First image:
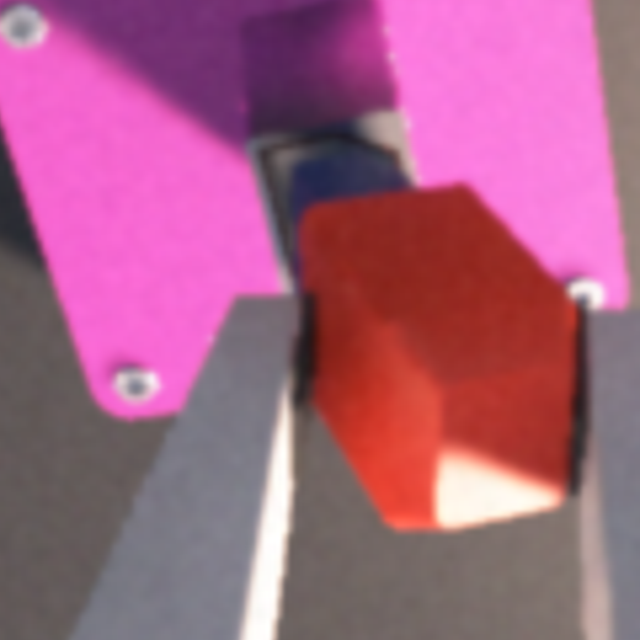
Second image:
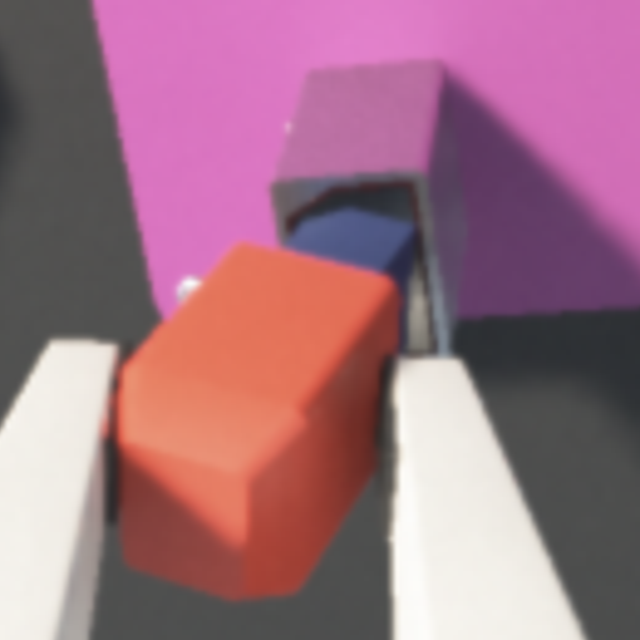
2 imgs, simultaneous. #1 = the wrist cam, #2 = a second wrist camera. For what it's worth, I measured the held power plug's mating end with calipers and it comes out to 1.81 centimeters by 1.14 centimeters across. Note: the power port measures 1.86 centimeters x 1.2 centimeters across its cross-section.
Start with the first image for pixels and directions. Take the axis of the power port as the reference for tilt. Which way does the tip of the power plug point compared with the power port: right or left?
Left
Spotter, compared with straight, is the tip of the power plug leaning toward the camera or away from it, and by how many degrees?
Away from the camera, 2°
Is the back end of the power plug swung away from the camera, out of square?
No
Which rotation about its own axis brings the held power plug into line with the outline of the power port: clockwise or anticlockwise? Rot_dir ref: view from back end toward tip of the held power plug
anticlockwise
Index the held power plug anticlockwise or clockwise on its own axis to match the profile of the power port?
anticlockwise
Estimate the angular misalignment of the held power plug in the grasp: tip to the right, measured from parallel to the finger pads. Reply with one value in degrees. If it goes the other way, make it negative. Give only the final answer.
-23
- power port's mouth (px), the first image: (345, 222)
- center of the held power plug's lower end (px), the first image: (348, 237)
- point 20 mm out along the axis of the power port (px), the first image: (358, 335)
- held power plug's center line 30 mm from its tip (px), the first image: (463, 390)
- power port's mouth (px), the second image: (360, 274)
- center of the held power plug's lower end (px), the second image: (356, 288)
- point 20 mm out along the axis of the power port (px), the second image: (337, 380)
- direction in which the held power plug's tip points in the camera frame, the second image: [0.41, -0.50, 0.76]
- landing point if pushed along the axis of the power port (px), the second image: (359, 274)
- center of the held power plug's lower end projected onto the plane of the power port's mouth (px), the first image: (346, 222)
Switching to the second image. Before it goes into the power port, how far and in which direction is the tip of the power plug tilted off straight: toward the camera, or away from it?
6° toward the camera
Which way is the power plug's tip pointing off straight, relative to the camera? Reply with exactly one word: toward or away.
toward
